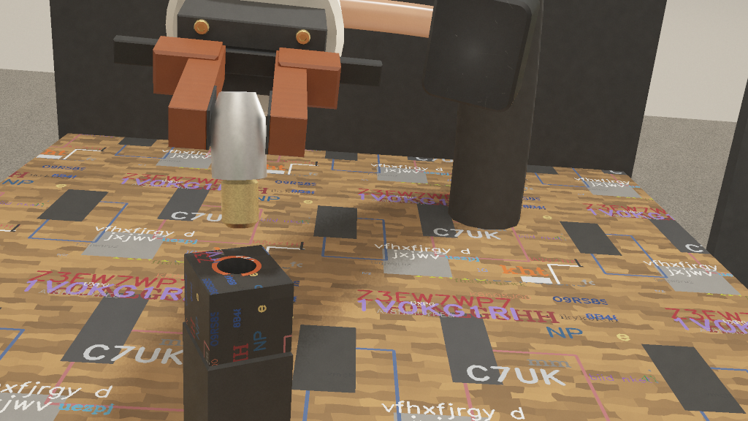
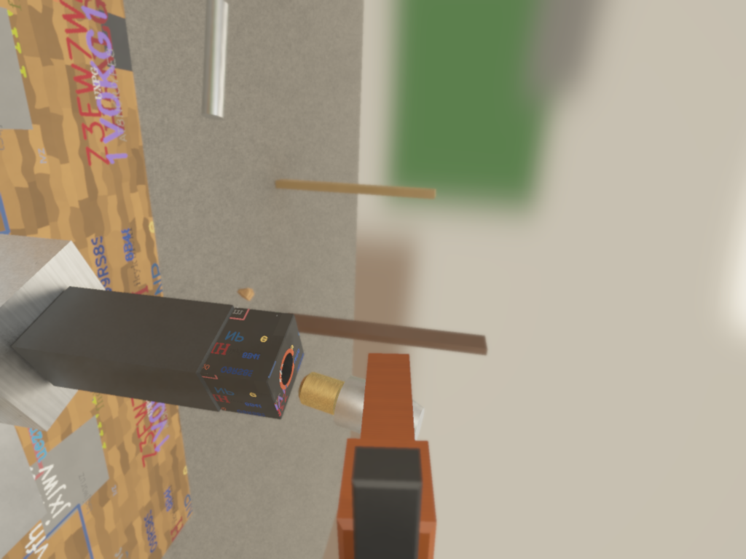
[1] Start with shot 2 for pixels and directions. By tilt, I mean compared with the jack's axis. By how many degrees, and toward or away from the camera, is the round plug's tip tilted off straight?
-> 7 degrees, away from the camera.

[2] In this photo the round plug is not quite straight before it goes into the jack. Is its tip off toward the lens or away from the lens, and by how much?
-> Away from the lens, 7°

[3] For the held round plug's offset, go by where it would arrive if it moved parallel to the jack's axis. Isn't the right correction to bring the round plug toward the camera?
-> No

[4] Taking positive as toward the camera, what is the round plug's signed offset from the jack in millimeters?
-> +6.5 mm

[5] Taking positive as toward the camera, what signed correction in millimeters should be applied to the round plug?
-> -6.5 mm

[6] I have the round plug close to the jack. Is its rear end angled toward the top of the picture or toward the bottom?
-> Bottom

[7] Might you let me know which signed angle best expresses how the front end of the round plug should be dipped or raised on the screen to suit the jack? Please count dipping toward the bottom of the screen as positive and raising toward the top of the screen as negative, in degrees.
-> +9°

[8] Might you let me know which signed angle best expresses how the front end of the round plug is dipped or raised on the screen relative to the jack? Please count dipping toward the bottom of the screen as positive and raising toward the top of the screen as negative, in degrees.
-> -9°

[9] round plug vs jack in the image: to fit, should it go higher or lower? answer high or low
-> high
